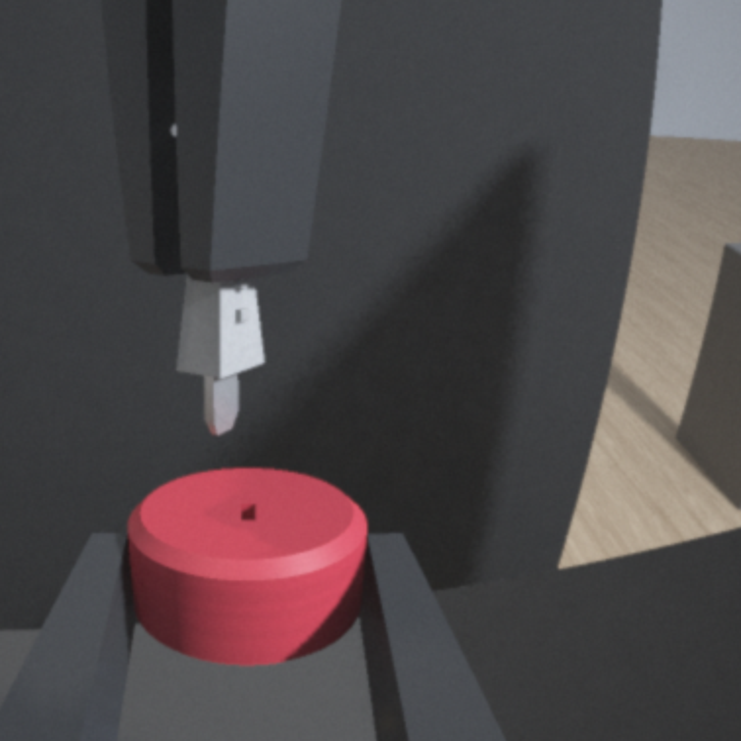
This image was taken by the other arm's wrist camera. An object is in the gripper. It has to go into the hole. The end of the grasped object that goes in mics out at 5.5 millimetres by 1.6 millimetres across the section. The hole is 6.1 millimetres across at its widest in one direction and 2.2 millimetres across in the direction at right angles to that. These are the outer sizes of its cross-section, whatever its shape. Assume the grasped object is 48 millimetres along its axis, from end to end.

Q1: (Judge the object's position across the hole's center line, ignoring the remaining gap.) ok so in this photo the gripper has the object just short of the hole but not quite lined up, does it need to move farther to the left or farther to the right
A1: farther to the right

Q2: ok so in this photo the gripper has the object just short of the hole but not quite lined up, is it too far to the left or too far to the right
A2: too far to the left

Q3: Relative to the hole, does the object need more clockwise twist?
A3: No.

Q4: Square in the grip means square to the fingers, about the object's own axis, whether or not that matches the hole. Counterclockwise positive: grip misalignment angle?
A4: +12°

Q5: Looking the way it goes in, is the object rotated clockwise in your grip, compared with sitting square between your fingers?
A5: No

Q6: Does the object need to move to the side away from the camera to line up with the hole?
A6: Yes

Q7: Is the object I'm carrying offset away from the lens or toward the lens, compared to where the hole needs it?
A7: It's offset toward the lens.

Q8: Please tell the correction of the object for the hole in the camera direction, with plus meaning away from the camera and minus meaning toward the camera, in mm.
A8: +3 mm
